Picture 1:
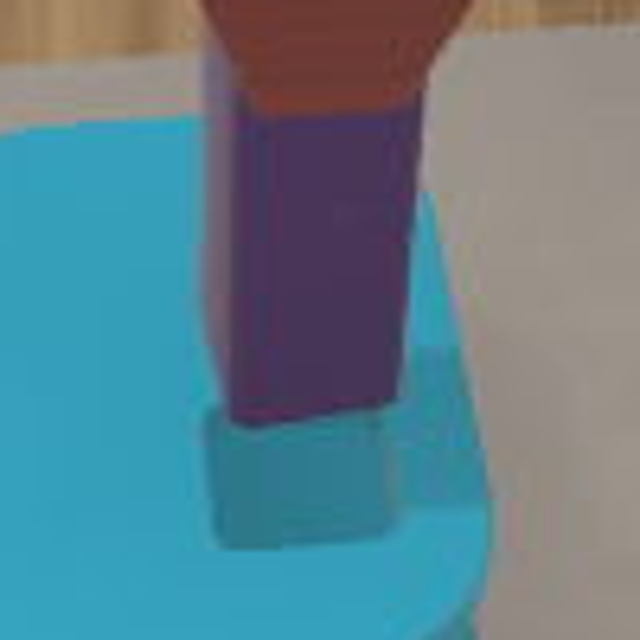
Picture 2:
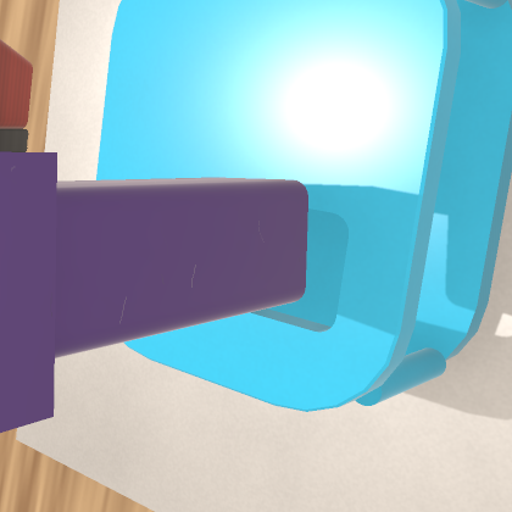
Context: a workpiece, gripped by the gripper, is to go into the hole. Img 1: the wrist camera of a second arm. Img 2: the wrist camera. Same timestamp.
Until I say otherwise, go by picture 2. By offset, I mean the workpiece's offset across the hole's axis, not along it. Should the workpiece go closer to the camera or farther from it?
Farther

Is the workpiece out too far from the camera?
No

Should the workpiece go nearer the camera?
No

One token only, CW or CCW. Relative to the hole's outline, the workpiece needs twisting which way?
CW

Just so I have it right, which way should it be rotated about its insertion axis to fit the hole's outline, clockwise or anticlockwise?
Clockwise

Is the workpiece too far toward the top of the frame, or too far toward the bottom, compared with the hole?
Too far toward the top
